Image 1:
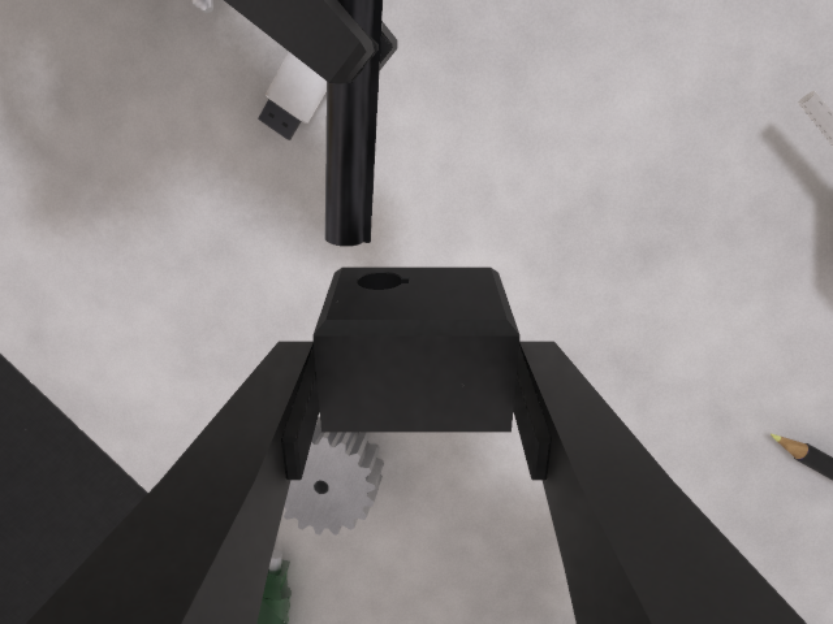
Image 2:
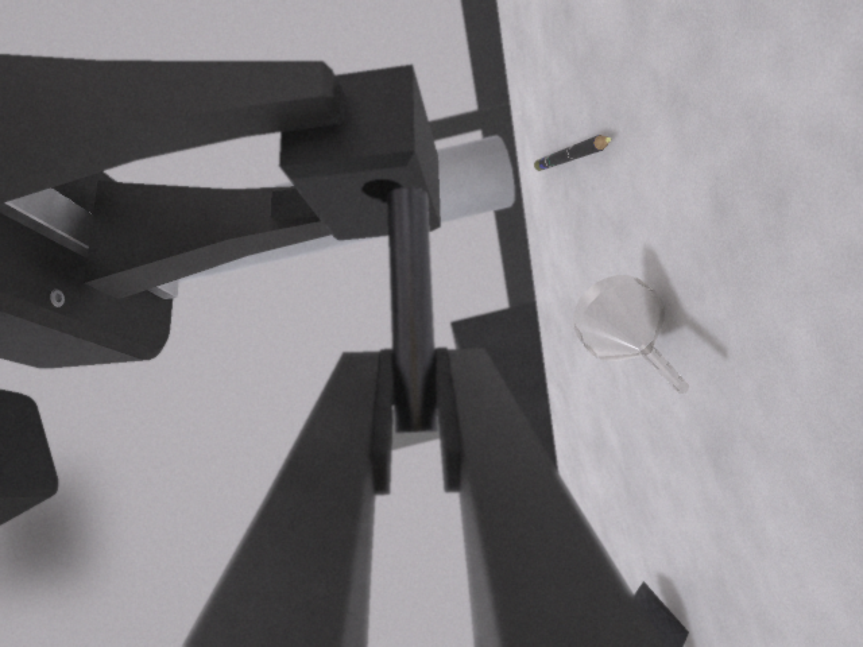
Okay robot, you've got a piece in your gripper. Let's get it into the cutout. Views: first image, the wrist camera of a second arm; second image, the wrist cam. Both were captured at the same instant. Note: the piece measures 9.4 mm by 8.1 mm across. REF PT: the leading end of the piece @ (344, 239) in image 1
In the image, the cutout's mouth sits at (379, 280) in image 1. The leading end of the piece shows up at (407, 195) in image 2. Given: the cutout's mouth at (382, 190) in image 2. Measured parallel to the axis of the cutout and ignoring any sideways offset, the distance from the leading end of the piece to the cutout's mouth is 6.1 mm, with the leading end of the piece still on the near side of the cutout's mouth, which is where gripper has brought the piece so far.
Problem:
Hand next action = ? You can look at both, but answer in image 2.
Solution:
Tilt the piece's back end 5 degrees toward the camera, pivoting on its tip. Roll it 2 degrees clockwise, as seen from its back end. Move the piece 5 mm left and 9 mm away from the camera. Then push it straight in.
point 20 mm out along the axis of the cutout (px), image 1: (376, 180)
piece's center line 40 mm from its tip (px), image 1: (351, 23)
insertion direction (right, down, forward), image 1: [0.00, 0.90, 0.44]
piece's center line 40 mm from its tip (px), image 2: (415, 396)
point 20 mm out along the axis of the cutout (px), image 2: (382, 276)
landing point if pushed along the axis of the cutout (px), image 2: (406, 168)
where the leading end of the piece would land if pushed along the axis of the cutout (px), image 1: (346, 267)
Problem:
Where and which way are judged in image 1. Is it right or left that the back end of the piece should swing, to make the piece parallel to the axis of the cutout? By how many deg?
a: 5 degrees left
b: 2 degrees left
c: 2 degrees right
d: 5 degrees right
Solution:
a
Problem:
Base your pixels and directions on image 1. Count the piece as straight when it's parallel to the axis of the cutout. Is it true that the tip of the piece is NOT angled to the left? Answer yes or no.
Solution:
no
